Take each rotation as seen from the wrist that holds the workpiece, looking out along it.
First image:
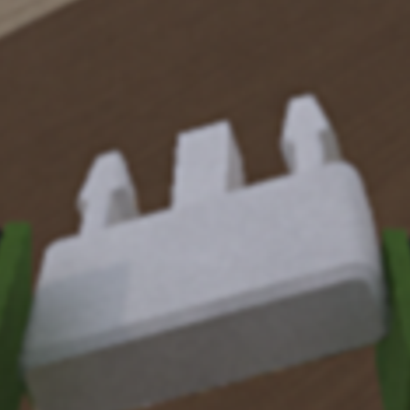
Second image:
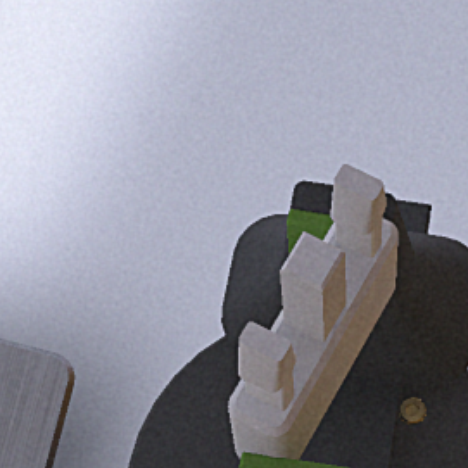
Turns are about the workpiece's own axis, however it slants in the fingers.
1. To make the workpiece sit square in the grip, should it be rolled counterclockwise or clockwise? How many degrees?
19° clockwise

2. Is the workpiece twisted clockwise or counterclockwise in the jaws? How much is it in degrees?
19° counterclockwise
